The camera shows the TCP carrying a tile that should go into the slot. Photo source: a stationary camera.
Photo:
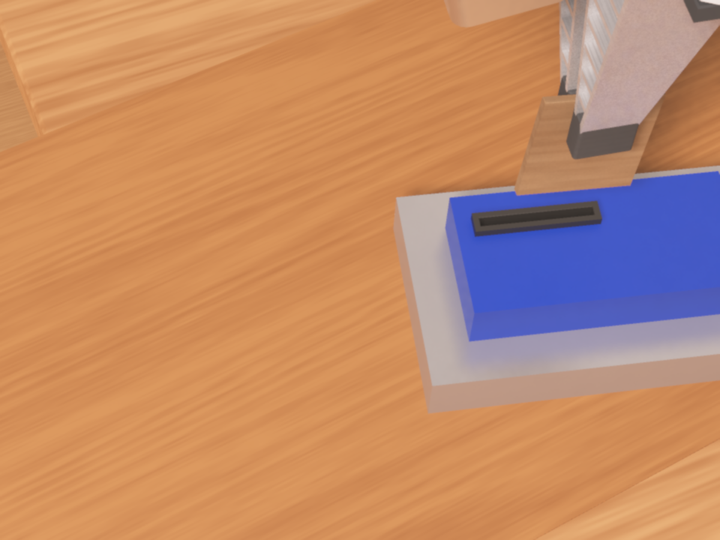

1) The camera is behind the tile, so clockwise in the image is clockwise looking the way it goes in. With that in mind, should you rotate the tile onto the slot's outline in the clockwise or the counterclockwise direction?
Rotate it in the clockwise direction.
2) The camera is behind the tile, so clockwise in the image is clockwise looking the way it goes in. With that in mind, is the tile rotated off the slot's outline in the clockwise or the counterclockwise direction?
It's rotated off in the counterclockwise direction.
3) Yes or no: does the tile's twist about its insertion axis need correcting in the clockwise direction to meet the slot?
Yes
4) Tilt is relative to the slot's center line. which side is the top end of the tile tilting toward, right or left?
right
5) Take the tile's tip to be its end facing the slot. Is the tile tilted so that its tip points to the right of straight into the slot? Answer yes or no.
no
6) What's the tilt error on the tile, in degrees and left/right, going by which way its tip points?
3.5° left
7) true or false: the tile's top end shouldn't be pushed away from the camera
true
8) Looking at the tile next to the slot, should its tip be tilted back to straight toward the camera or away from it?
Its tip should be tilted back away from the camera.
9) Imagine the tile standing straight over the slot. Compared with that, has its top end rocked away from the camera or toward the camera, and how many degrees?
Away from the camera, 8.8 degrees.
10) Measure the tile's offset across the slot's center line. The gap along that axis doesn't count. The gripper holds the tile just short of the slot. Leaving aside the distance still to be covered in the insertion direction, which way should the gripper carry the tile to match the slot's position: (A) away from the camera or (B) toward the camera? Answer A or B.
A
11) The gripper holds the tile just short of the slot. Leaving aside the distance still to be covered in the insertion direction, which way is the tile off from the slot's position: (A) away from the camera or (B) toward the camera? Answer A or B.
B
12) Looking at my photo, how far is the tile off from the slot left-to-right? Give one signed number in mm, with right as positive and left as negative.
+9.8 mm
